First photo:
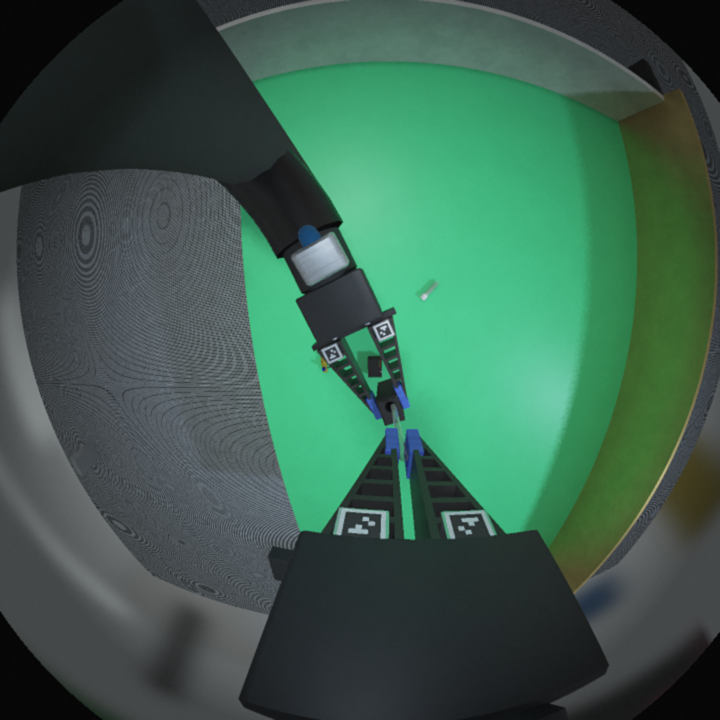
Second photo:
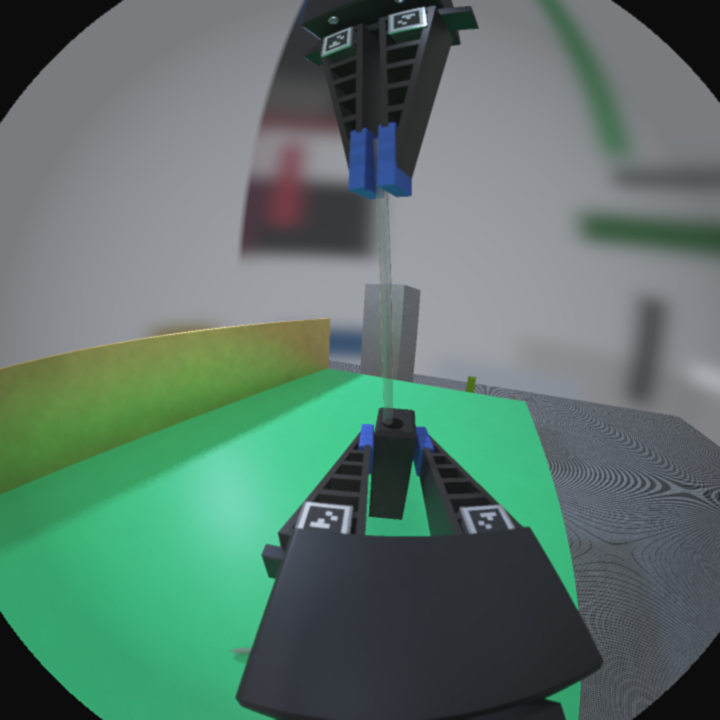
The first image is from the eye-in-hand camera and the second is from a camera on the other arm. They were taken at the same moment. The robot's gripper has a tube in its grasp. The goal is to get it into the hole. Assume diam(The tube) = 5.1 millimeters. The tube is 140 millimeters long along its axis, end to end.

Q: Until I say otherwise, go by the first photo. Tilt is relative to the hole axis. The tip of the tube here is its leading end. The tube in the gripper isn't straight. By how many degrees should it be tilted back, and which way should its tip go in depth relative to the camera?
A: 10°, tip toward the camera
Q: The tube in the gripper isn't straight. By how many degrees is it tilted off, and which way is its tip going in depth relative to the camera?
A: 10°, tip away from the camera
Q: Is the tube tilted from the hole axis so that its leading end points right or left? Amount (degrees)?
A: Left, 1°
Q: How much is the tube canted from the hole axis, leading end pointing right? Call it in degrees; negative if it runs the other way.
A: -1
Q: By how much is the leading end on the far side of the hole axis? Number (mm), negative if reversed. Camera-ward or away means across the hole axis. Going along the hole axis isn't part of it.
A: -1.0
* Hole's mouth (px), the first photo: (390, 406)
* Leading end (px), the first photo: (393, 406)
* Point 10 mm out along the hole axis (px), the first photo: (390, 410)
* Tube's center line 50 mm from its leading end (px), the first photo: (395, 417)
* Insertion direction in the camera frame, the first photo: [0.06, -0.23, 0.97]
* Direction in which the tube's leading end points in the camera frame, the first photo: [0.05, -0.06, 1.00]
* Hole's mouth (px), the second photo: (393, 423)
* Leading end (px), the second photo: (388, 421)
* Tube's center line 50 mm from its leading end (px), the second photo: (387, 338)
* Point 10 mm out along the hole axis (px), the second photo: (394, 407)
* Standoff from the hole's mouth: 0.7 mm
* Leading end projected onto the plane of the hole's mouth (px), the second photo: (388, 423)
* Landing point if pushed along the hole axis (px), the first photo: (393, 405)
